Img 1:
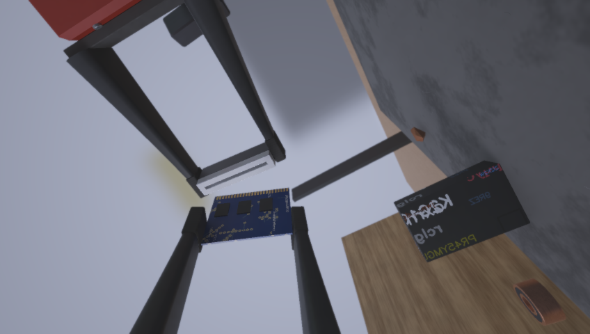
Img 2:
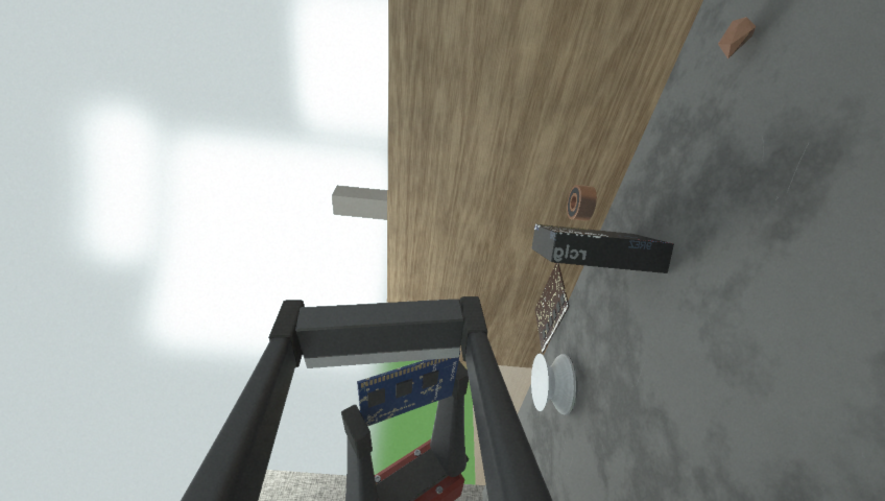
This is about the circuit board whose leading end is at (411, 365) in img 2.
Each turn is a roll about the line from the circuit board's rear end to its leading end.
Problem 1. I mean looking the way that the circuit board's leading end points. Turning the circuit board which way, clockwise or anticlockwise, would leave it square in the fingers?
clockwise
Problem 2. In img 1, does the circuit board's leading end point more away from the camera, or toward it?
away
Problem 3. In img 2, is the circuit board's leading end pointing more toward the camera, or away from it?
toward
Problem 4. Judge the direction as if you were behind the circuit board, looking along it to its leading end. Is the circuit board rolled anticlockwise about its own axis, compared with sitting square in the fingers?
yes
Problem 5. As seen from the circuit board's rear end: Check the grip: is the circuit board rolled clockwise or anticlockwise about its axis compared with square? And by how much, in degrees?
10° anticlockwise
